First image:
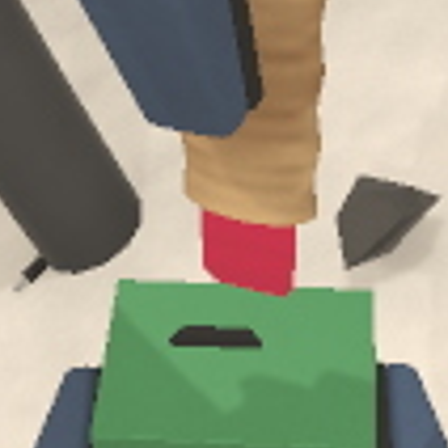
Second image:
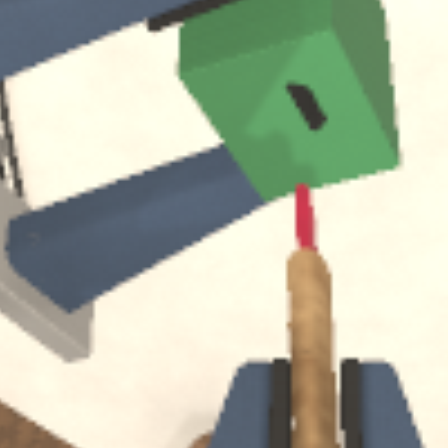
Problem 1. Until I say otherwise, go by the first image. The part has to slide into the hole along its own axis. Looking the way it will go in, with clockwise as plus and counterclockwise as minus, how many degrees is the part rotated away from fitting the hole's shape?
+14.0°

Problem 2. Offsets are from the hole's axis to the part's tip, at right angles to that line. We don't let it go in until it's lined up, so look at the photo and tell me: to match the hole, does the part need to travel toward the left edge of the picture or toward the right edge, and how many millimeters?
Toward the left edge, 3.7 mm

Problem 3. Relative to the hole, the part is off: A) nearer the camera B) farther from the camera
A
